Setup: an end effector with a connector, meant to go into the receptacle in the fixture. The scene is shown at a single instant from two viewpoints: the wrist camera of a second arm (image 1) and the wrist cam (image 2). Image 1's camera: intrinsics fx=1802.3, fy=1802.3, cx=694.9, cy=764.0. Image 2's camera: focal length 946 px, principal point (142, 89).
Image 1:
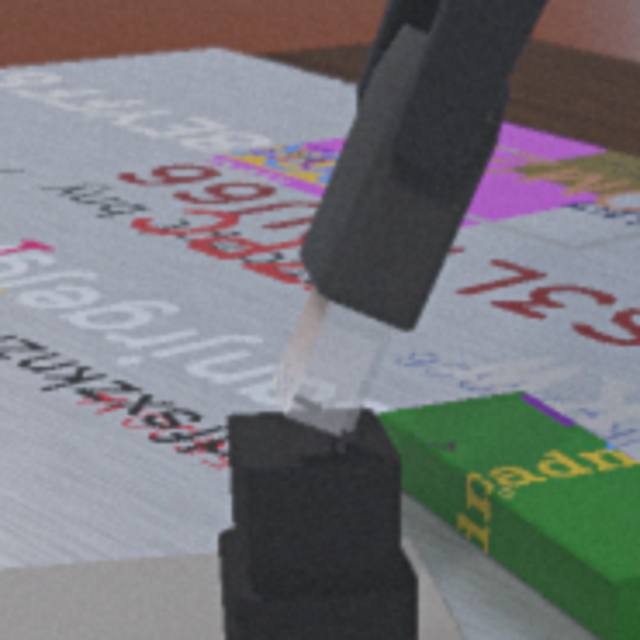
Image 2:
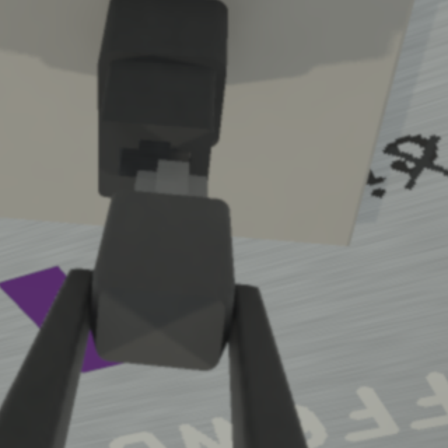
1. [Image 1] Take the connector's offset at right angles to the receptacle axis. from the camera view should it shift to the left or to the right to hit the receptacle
to the right
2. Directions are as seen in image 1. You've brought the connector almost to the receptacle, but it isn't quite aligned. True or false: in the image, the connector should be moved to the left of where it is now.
False
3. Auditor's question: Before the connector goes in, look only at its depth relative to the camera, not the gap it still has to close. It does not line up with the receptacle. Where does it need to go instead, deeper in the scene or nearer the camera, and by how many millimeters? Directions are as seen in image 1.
Deeper in the scene, 3.5 mm
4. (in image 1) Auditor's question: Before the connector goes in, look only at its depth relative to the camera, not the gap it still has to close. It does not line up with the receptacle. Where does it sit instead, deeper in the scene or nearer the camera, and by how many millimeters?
Nearer the camera, 3.5 mm
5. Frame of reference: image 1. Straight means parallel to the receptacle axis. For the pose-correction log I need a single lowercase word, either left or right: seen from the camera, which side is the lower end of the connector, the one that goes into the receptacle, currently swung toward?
left
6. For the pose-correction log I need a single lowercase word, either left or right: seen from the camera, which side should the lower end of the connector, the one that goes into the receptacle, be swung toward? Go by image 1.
right
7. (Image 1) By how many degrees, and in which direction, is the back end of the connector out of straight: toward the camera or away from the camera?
3.8°, away from the camera
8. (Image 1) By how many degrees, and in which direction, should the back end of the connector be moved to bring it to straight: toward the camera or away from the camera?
3.8°, toward the camera
